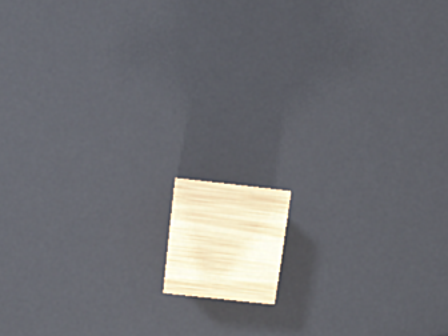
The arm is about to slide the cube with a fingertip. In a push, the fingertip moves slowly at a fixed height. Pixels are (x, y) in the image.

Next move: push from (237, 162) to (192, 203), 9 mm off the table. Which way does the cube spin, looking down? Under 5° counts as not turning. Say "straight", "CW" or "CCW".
CCW
